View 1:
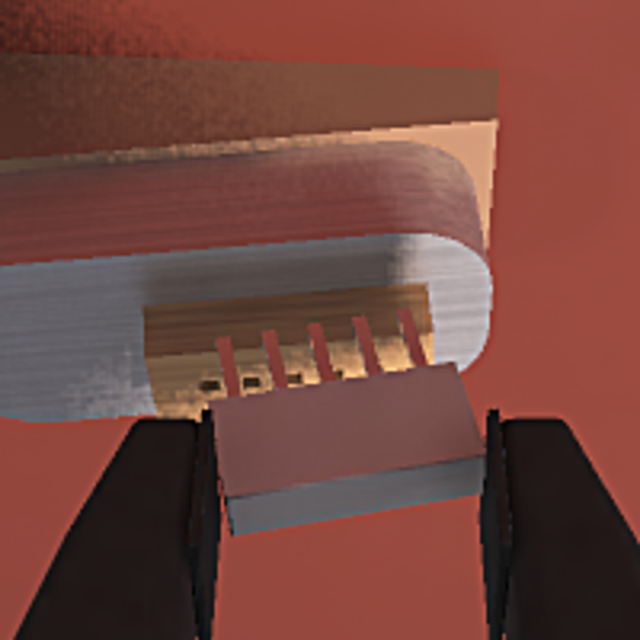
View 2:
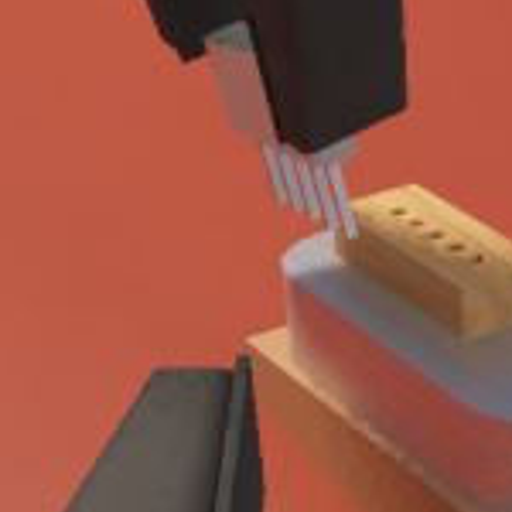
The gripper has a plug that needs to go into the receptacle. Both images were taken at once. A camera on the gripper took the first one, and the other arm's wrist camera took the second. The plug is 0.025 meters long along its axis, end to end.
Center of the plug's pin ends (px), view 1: (313, 328)
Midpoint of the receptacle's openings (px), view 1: (292, 380)
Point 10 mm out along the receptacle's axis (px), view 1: (298, 448)
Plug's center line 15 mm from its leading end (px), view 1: (339, 423)
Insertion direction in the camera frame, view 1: [-0.09, -0.84, 0.54]
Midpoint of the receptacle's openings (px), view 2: (436, 233)
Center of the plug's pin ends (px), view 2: (315, 217)
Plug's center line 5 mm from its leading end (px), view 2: (305, 184)
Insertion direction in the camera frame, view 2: [0.02, 0.86, 0.51]
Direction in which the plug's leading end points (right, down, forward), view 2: [0.21, 0.84, 0.50]
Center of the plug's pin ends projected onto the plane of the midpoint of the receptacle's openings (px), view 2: (317, 258)
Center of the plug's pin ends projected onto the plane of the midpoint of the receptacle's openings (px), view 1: (309, 285)
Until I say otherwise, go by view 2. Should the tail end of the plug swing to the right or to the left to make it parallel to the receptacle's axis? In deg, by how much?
11 deg right
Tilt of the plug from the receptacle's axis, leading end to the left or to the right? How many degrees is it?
11 deg right
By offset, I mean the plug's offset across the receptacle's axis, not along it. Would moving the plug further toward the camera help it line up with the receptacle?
No
